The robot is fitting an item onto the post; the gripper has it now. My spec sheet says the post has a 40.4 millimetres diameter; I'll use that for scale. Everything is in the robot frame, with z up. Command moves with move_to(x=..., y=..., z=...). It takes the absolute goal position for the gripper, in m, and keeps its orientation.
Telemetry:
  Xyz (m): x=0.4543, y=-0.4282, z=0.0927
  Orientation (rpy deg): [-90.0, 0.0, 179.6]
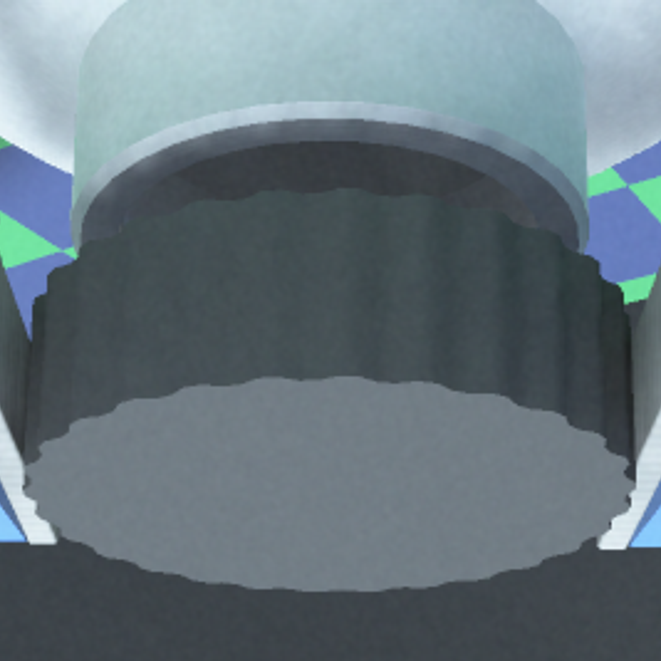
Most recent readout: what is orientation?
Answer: [-90.0, 0.0, 179.6]
